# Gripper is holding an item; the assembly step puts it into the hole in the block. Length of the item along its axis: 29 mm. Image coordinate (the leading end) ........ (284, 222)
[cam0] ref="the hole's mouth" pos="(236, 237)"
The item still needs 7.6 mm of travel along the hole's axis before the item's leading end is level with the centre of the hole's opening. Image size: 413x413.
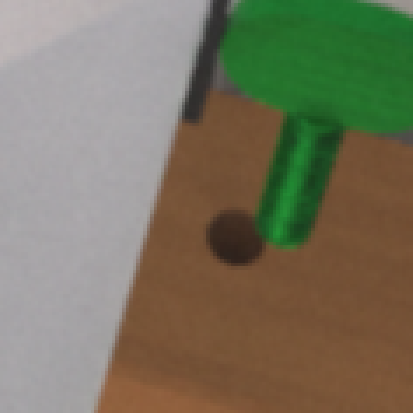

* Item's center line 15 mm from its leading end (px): (316, 119)
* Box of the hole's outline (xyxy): [206, 208, 266, 265]
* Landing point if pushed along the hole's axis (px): (267, 268)
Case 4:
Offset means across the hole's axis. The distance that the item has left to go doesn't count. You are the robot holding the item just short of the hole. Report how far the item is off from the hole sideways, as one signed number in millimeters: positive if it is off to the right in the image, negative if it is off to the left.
+3 mm
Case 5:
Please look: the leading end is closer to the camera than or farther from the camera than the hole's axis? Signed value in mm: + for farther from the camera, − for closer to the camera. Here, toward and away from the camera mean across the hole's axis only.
-2
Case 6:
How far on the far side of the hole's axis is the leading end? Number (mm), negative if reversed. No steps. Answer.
-2
